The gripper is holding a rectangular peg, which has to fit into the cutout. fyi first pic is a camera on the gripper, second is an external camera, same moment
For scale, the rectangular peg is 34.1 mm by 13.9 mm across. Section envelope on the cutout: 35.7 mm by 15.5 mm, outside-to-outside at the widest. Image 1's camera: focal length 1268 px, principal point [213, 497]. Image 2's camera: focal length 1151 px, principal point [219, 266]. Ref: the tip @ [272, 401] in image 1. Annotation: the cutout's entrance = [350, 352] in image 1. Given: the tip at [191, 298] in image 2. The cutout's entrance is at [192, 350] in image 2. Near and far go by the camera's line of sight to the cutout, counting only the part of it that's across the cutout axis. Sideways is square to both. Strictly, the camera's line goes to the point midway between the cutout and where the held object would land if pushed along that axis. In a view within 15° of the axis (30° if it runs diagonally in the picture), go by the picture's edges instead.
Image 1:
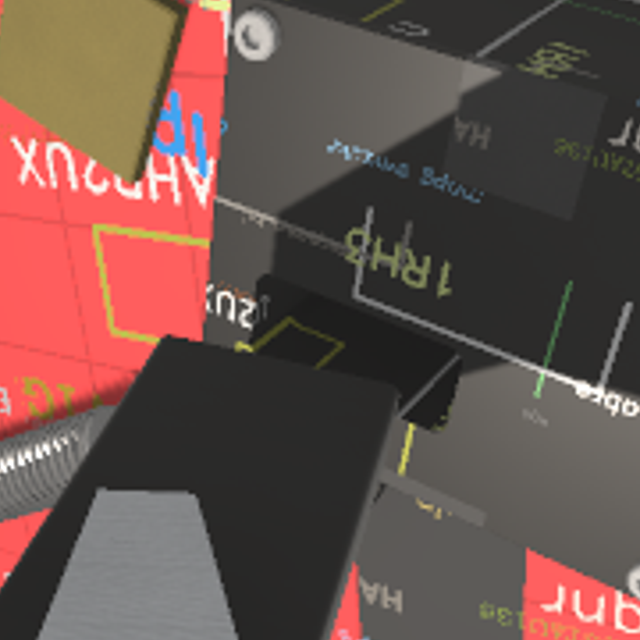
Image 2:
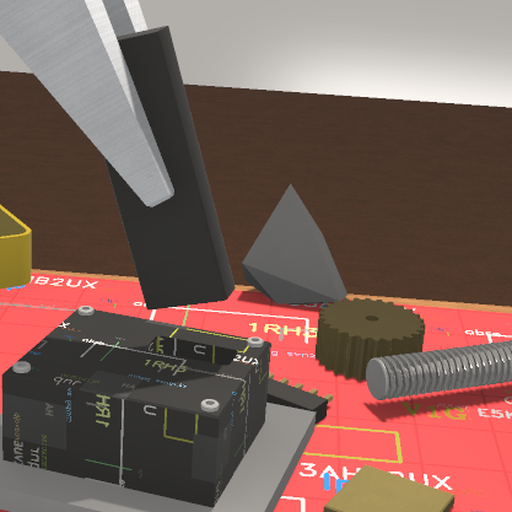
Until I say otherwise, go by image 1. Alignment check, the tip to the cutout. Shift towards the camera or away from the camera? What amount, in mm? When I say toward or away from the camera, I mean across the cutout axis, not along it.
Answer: away, 3.8 mm
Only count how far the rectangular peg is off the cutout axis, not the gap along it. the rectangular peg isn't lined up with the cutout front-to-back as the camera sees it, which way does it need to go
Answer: back, away from the camera
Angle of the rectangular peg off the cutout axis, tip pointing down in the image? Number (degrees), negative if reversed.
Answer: -13
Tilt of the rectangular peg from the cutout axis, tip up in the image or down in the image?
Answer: up
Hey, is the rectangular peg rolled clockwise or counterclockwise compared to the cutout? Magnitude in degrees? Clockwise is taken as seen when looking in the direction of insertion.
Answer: counterclockwise, 1°
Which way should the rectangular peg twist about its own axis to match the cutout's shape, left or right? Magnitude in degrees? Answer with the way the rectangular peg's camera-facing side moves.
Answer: right, 1°
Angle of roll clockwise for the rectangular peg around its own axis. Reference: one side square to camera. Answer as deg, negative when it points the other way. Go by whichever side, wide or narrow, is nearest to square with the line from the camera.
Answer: -14
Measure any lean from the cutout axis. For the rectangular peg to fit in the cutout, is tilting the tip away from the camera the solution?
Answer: No
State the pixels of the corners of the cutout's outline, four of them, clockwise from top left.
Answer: [257, 269], [465, 352], [444, 437], [248, 352]
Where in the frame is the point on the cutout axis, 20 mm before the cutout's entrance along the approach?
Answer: [283, 412]
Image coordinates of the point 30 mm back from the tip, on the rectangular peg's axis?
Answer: [213, 529]
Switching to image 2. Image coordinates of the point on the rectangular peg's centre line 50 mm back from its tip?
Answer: [158, 177]
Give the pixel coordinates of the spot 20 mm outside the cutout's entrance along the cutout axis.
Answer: [194, 304]
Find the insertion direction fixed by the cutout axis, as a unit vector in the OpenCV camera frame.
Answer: [-0.06, 0.93, 0.36]
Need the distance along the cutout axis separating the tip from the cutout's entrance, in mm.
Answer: 24.2 mm
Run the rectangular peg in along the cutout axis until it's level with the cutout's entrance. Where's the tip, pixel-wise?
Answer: [188, 354]
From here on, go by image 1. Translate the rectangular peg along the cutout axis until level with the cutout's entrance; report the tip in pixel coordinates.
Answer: [355, 328]
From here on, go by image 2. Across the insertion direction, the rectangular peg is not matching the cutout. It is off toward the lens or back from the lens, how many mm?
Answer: Toward the lens, 4.1 mm.
